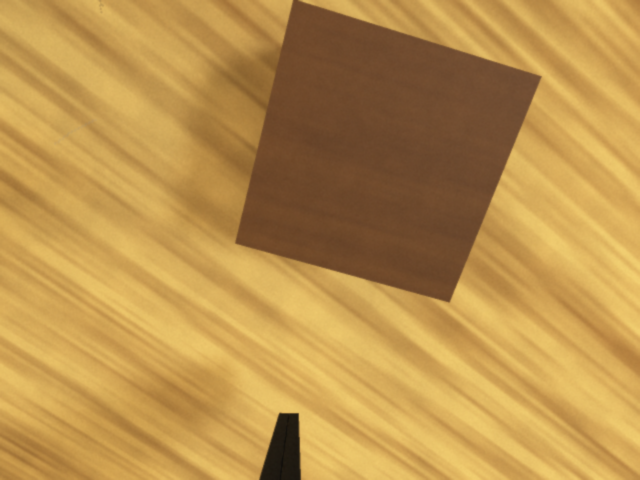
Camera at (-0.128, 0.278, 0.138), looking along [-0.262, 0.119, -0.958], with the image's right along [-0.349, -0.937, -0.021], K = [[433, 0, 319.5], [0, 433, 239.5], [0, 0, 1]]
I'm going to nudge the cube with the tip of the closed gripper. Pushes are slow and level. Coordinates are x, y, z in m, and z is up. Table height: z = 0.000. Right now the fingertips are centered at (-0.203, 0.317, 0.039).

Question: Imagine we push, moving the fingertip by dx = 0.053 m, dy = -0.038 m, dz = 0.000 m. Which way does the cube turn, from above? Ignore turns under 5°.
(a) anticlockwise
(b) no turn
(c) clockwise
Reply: b
